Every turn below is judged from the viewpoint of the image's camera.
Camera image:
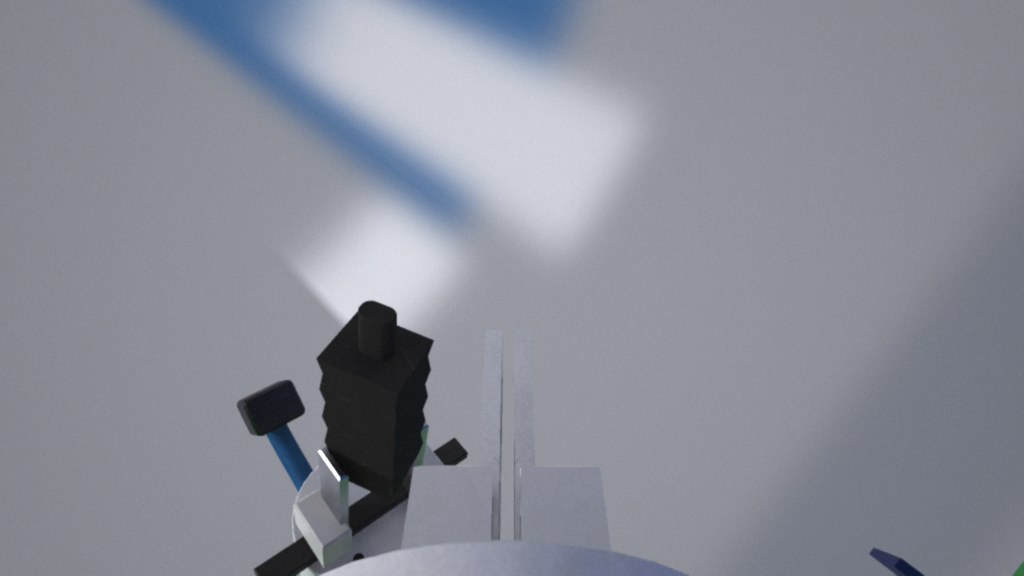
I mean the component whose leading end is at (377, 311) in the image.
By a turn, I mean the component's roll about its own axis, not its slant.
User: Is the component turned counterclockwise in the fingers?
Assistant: yes

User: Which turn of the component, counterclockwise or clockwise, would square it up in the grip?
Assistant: clockwise
